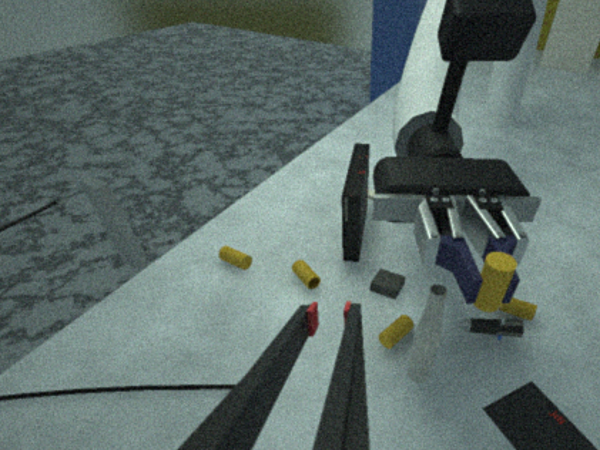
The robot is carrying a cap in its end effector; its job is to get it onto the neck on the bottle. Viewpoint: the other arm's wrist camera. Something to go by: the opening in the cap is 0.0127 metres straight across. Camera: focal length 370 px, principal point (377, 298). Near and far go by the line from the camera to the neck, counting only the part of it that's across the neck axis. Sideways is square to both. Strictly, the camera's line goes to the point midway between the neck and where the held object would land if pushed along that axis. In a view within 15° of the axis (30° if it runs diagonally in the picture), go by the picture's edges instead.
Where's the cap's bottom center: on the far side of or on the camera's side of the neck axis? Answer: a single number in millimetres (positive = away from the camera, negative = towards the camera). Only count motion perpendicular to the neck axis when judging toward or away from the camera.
-13.6
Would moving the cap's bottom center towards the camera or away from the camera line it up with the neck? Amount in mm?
away, 13.6 mm
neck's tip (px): (438, 289)
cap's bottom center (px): (485, 302)
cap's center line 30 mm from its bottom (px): (500, 263)
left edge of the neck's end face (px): (429, 287)
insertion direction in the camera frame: [-0.05, 0.71, 0.71]
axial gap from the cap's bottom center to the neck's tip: 12.9 mm
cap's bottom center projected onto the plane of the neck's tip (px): (480, 317)
